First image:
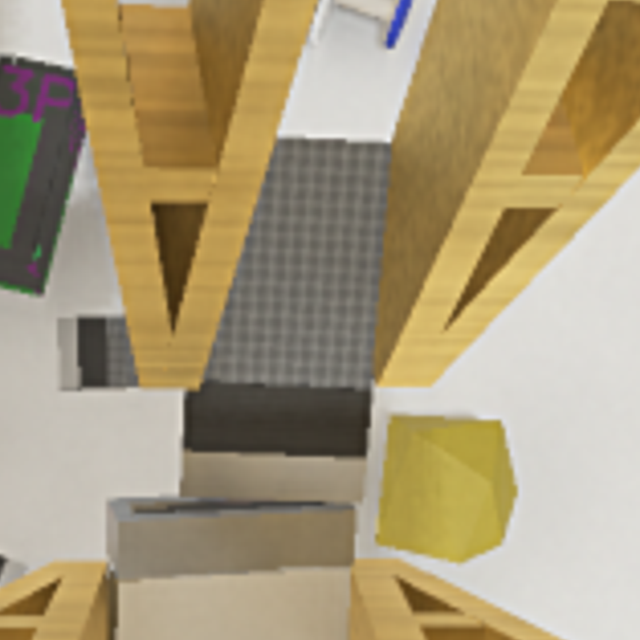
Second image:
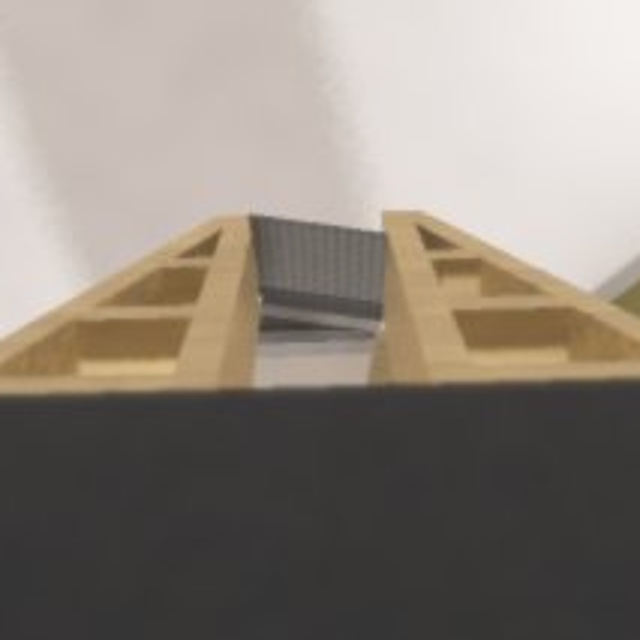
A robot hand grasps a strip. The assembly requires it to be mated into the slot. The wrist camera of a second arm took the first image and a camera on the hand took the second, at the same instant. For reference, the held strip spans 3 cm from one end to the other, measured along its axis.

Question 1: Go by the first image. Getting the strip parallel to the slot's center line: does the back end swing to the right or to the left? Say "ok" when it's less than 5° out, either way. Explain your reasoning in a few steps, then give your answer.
Tip at [271, 498]
20 mm back along its center line: [287, 263]
If it were straight, that would be at [280, 262]
The difference has a component of 7.4 px to the right
At about 12.48 px/mm, that's 7.4 / 12.48 = 0.6 mm
Its back end leans asin(0.6 / 20) = 2° that way, so its tip points to the left
So: ok
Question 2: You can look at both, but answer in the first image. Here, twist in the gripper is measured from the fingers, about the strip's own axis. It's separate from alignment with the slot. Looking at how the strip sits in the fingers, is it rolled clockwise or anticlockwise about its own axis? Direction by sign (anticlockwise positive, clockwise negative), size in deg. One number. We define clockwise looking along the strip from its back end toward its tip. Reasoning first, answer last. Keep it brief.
Across its tip, its midline runs from [179, 494] to [362, 502]
Square in the fingers, that would run from [181, 500] to [359, 496]
So it's rolled about 11° clockwise
So: -11
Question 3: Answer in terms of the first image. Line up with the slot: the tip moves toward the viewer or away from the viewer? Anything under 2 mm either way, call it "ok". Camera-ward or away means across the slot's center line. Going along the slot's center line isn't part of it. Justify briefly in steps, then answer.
The first image: tip at [271, 498], slot at [231, 504]
The second image: tip at [321, 320], slot at [295, 321]
Let g be the gap along the axis, d the offset away from the first image's camera, and s the offset to the right in the first image
s ≈ 3.3 mm
In the first image it looks 0.6 mm out along the axis: 0.94 g + 0.33 d = 0.6
In the second image it looks -0.3 mm out along the axis: 0.36 g + 0.87 d - 0.33 s = -0.3
Solving: g = 0.4 mm, d = 0.8 mm
So: ok
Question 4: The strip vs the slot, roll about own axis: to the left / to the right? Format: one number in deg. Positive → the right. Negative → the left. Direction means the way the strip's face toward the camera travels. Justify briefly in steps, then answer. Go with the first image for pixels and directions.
Across its tip, its midline runs from [179, 494] to [362, 502]
Matched to the slot, that would run from [181, 500] to [359, 496]
So it's rolled about 11° to the left
So: -11
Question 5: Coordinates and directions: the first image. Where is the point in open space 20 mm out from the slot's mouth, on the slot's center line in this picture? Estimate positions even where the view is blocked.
[238, 267]
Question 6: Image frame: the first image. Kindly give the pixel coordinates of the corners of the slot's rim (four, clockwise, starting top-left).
[131, 504], [324, 495], [330, 503], [135, 513]
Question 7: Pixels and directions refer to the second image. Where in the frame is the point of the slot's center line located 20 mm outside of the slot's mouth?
[285, 260]
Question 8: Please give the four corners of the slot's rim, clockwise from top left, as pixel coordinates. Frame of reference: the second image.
[230, 316], [359, 311], [360, 327], [230, 332]
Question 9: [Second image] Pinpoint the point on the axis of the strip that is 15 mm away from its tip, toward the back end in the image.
[320, 276]
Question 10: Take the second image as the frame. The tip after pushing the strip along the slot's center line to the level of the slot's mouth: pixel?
[321, 321]
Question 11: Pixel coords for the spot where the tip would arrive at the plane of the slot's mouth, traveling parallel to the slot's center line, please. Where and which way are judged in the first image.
[271, 502]
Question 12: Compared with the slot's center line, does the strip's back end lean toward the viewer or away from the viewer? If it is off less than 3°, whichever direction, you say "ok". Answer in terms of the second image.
ok
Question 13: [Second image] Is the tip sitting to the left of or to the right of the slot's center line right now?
Right
